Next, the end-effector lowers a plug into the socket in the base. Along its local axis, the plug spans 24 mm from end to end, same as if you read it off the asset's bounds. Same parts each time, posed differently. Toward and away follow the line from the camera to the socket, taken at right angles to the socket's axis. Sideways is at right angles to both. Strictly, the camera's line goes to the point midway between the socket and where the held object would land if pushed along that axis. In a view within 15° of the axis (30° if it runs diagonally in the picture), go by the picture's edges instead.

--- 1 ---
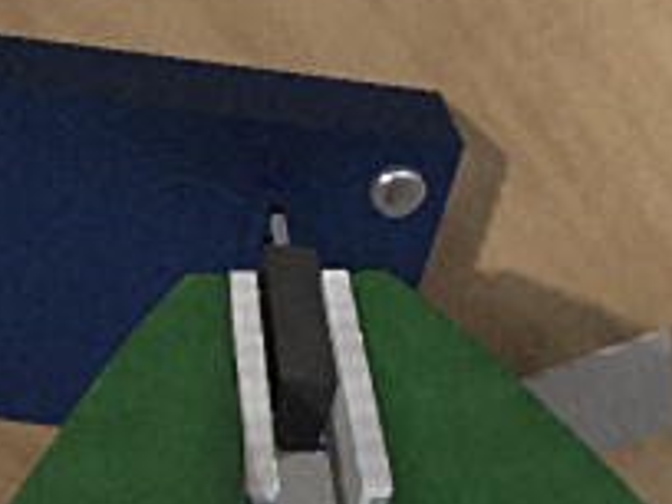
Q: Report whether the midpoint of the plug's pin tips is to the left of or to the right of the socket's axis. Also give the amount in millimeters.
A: Left, 0.1 mm
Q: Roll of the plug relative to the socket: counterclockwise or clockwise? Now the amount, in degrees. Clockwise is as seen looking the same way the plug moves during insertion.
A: 0°
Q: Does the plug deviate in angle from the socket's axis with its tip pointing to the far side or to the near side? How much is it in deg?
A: 0°
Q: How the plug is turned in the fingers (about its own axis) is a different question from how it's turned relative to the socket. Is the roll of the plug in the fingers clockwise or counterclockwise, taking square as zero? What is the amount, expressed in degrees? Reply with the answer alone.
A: Clockwise, 8°
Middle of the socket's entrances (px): (274, 229)

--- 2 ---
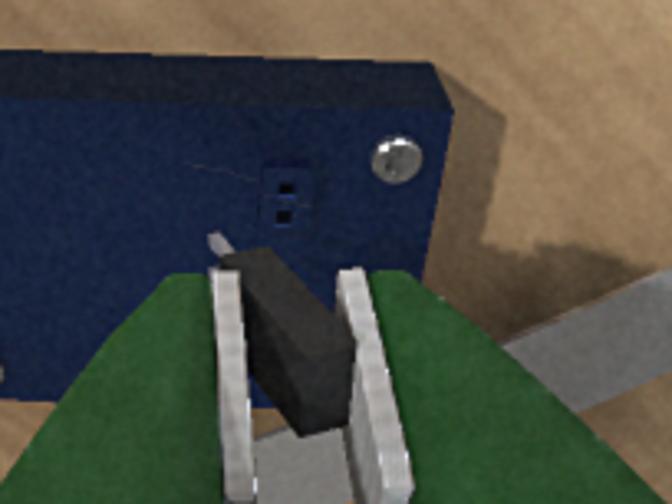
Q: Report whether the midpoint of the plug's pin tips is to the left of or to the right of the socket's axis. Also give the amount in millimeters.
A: Left, 7.6 mm
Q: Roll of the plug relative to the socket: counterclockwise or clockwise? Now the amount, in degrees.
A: Counterclockwise, 2°
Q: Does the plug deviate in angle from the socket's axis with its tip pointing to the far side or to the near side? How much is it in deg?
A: Far side, 7°
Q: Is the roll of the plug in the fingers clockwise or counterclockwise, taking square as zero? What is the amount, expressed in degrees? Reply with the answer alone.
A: Counterclockwise, 2°
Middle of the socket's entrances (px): (286, 204)

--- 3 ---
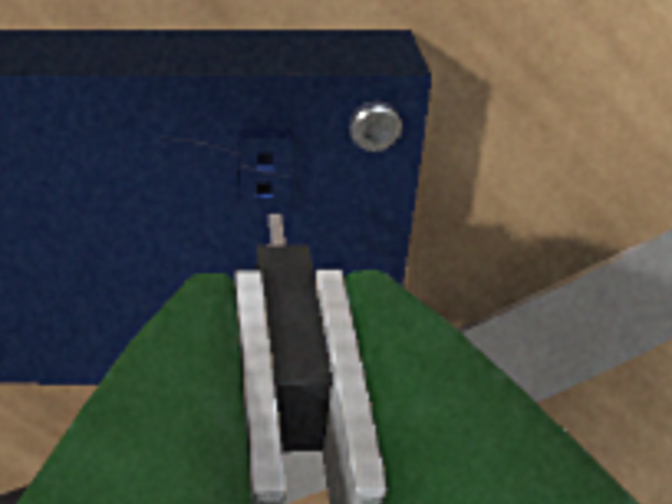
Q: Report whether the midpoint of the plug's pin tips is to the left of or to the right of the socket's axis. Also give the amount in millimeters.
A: 0.0 mm
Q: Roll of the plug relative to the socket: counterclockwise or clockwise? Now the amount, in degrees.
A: 0°
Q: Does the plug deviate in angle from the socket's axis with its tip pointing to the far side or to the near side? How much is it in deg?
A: 0°
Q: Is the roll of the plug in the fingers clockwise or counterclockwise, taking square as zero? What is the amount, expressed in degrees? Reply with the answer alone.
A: 0°
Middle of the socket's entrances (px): (265, 175)

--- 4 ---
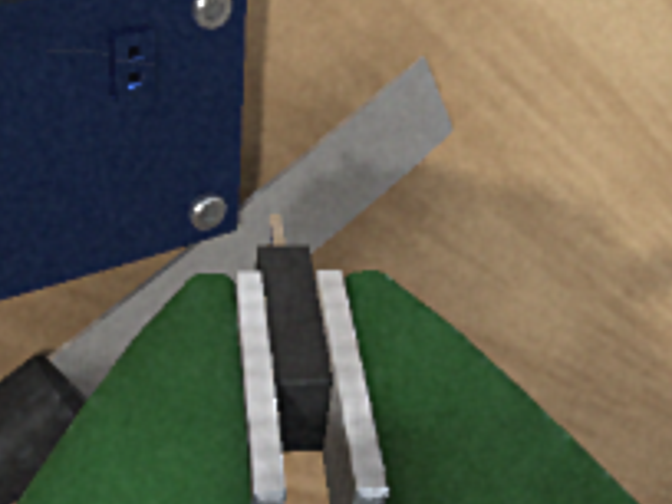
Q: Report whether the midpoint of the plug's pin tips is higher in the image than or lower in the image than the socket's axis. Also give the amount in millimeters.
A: Lower, 2.6 mm
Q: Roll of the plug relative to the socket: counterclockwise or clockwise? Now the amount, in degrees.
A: 0°
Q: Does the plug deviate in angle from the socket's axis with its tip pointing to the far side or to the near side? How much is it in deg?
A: Far side, 18°
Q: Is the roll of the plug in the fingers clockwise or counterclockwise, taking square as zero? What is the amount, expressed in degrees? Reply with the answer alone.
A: 0°
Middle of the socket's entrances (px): (135, 65)
